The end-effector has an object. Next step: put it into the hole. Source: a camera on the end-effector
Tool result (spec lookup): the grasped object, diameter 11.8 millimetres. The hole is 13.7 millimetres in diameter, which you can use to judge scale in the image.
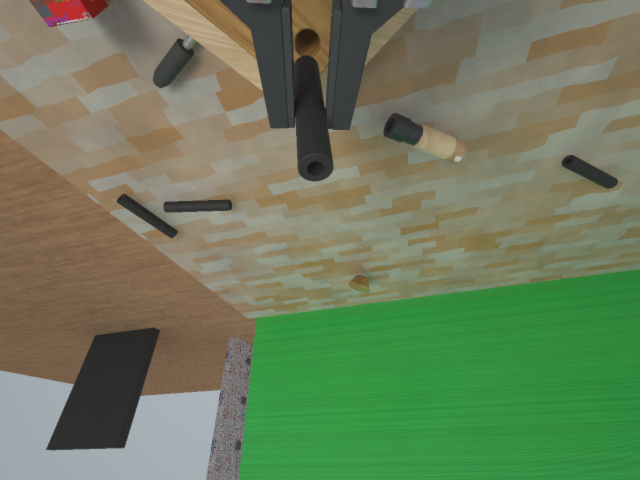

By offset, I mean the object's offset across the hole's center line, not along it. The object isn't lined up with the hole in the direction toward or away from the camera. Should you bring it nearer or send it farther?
Farther

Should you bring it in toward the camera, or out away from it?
Out away from it

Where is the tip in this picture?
(306, 69)

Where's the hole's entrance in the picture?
(307, 44)

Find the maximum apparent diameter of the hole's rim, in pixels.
29 px

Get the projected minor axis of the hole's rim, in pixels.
26 px

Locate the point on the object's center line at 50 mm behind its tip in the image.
(312, 133)

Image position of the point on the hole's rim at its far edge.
(307, 59)

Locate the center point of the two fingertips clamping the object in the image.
(310, 120)

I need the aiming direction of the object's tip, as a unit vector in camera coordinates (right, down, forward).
[-0.07, -0.81, 0.58]

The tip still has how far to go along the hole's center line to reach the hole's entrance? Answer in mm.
28.7 mm

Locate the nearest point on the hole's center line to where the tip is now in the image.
(307, 70)

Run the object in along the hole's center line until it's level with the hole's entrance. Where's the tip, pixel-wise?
(306, 43)
